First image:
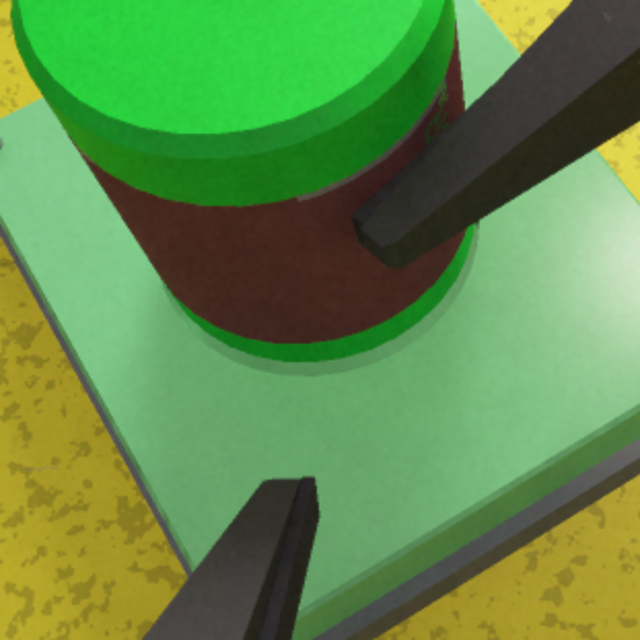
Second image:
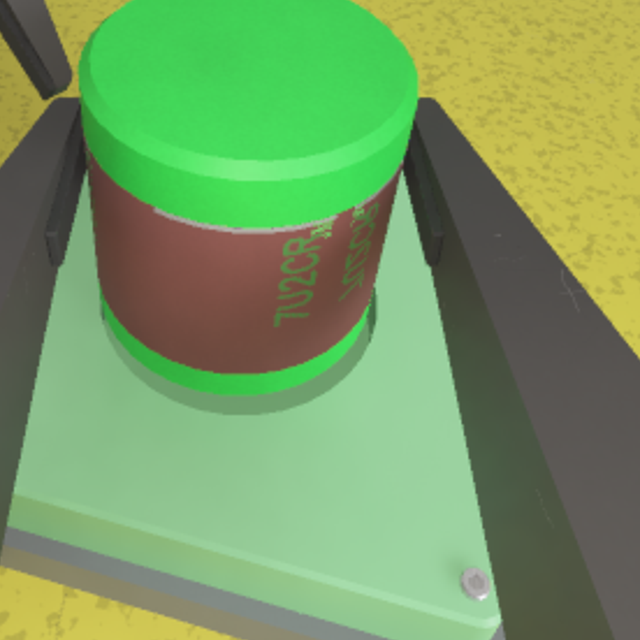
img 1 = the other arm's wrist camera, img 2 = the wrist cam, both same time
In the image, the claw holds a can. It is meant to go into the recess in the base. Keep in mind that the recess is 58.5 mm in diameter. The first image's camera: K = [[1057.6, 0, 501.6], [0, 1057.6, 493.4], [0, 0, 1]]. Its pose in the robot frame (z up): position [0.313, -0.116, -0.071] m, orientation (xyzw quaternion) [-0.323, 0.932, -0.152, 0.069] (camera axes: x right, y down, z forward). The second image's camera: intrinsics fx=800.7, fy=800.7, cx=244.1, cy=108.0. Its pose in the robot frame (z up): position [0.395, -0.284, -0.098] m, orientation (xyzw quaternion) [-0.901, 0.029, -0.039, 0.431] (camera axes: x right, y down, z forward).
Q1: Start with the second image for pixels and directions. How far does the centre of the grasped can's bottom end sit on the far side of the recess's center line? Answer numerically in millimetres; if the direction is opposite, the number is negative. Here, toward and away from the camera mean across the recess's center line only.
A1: 0
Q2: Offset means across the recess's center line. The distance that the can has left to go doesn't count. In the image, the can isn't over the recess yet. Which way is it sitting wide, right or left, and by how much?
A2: Left, 1 mm
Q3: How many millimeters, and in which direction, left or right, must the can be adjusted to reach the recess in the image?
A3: 1 mm, right
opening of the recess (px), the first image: [317, 229]
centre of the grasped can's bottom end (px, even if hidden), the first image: [317, 224]
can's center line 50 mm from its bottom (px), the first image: [242, 10]
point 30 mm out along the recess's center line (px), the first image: [278, 119]
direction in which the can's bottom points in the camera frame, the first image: [0.04, 0.33, 0.94]
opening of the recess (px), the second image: [239, 288]
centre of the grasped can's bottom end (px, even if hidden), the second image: [235, 280]
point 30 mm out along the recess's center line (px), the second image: [245, 187]
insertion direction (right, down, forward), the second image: [-0.04, 0.78, 0.63]
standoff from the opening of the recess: 3 mm
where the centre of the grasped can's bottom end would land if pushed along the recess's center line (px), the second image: [234, 287]
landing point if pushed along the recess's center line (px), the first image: [320, 232]
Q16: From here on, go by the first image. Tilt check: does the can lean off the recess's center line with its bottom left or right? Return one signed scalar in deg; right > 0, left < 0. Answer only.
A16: +0.2
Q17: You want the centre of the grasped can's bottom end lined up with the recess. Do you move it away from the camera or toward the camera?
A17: away
